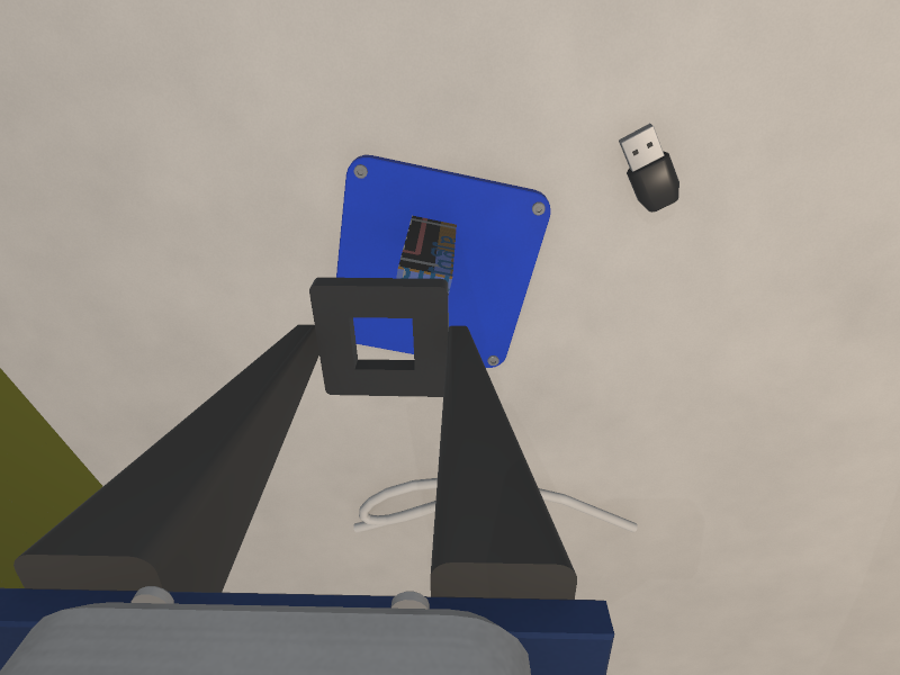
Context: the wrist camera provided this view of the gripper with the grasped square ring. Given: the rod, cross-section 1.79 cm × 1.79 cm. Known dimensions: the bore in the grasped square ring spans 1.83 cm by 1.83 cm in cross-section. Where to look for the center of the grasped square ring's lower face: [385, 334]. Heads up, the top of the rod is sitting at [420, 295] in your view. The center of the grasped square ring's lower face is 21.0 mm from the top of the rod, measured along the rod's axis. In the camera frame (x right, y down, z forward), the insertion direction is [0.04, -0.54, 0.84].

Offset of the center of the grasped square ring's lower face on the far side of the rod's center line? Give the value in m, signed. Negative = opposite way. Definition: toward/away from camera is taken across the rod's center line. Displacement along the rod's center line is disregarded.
0.004
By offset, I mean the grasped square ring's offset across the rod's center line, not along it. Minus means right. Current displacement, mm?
8 mm
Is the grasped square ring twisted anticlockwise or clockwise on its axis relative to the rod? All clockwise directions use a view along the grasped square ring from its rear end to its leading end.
anticlockwise
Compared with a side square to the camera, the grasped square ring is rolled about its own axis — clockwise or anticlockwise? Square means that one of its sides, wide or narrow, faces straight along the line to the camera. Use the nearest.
anticlockwise
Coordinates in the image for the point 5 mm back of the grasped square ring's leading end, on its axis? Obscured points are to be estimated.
[382, 344]
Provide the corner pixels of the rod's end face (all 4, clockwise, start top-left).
[398, 266], [452, 276], [442, 322], [390, 313]
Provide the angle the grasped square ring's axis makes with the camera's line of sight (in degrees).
34 degrees
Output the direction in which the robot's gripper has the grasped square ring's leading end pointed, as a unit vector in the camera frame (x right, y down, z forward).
[0.04, -0.54, 0.84]
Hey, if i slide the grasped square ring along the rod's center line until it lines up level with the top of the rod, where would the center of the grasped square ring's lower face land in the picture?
[393, 301]
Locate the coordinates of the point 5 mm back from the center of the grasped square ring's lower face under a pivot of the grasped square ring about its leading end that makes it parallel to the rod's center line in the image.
[382, 344]
